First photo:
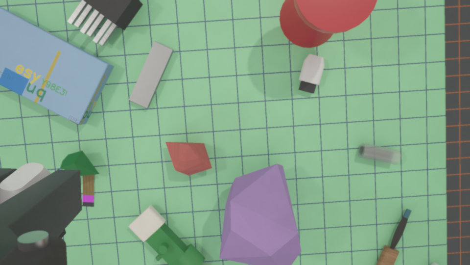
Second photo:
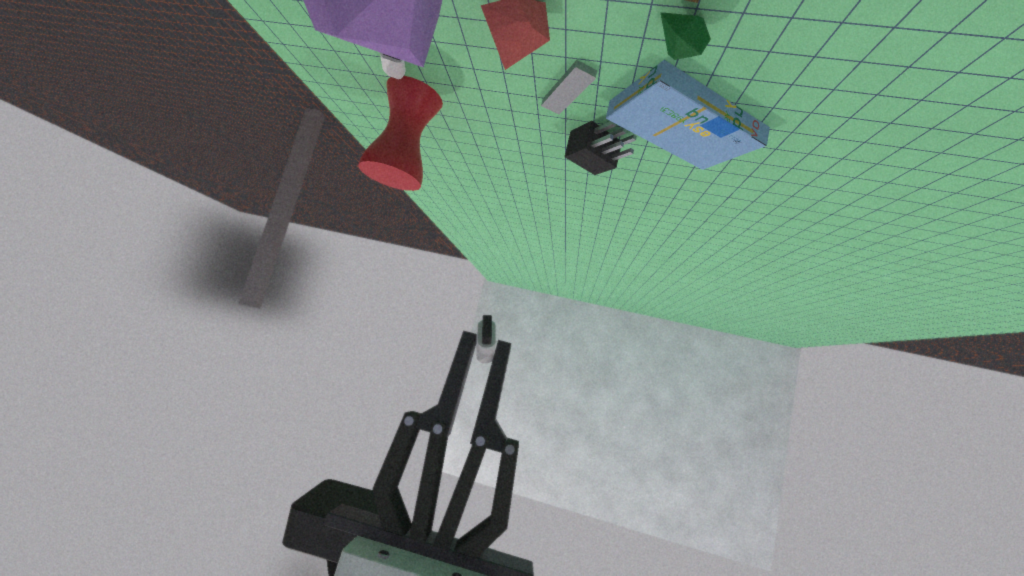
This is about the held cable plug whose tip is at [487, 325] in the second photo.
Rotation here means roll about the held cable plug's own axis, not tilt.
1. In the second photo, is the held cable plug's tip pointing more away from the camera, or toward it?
toward
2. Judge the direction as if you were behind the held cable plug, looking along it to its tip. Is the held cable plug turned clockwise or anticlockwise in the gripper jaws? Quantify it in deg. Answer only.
clockwise, 16.0 deg
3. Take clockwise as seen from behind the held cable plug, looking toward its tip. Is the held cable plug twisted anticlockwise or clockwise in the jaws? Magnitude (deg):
clockwise, 16.0 deg
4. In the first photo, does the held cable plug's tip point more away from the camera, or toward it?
away
